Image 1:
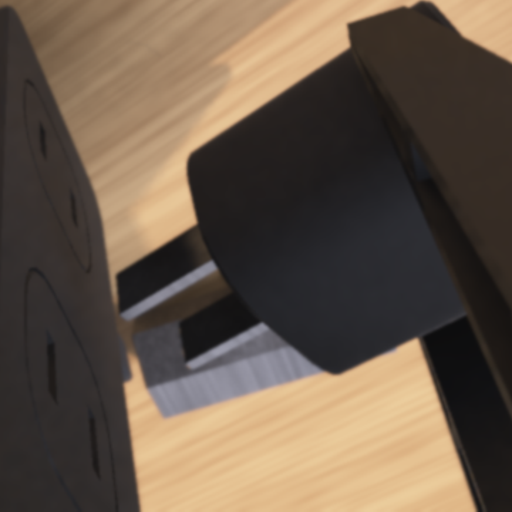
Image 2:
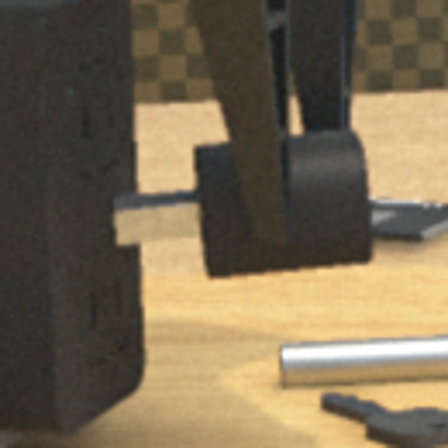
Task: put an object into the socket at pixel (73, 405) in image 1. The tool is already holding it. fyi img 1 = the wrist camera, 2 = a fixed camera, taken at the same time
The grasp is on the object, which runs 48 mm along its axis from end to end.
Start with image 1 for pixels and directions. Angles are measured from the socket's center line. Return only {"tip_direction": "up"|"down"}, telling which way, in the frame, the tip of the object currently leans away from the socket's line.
{"tip_direction": "down"}
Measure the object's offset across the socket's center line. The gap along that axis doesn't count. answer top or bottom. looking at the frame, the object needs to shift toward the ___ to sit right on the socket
bottom
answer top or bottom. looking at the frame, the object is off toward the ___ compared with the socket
top
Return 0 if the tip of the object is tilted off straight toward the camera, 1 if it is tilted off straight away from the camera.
1
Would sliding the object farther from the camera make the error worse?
Yes
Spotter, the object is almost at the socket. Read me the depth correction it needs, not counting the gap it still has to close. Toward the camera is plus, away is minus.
+20.4 mm
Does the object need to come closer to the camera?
Yes.
